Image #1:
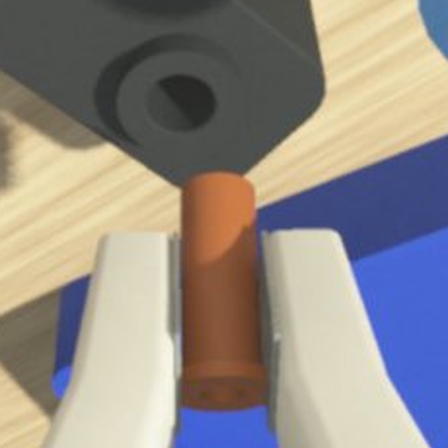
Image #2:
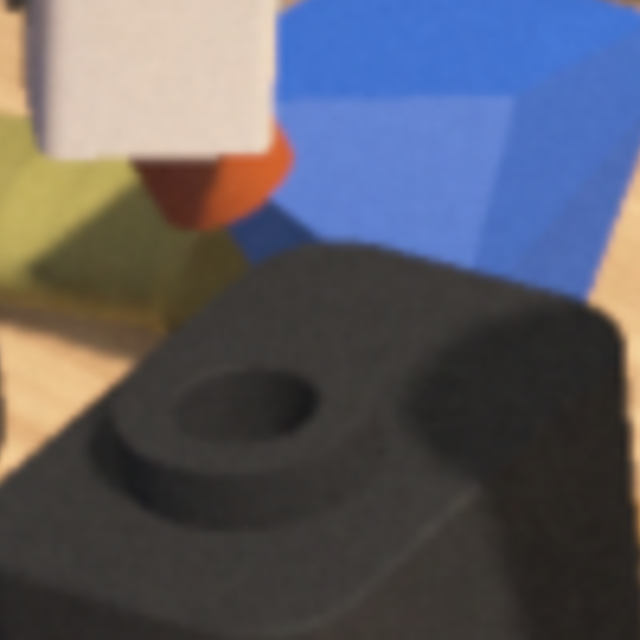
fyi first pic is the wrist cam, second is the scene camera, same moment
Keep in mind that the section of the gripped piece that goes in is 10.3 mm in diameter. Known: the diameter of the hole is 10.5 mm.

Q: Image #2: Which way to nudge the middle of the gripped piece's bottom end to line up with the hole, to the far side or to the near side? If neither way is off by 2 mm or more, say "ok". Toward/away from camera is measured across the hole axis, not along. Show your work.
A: Image #2: tip at [227, 182], hole at [244, 403]
Image #1: tip at [217, 191], hole at [180, 105]
Let g be the gap along the axis, d the offset away from image #2's camera, and s the offset to the right in image #2
s ≈ 0.6 mm
In image #2 it looks 15.5 mm out along the axis: 0.85 g + 0.52 d = 15.5
In image #1 it looks 4.9 mm across the axis (right is positive): -1.0 d + 0.09 s = 4.9
Solving: g = 21.2 mm, d = -4.8 mm
So: far side
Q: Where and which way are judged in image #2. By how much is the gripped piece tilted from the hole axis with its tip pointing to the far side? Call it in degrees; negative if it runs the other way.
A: 2
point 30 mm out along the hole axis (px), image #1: [182, 234]
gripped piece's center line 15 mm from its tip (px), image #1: [219, 290]
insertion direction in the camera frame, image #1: [-0.03, -0.67, 0.74]
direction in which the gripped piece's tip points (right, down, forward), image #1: [-0.02, -0.90, 0.44]
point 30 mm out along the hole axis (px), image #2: [203, 40]
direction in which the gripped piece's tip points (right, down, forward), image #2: [0.37, 0.69, 0.62]
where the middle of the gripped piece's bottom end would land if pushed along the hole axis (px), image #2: [256, 437]
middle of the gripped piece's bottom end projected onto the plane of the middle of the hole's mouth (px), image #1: [212, 104]
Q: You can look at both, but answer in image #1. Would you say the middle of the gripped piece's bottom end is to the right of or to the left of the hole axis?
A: right
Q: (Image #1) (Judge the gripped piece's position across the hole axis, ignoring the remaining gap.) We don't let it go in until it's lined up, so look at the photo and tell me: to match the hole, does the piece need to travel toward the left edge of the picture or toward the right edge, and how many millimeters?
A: Toward the left edge, 4.9 mm
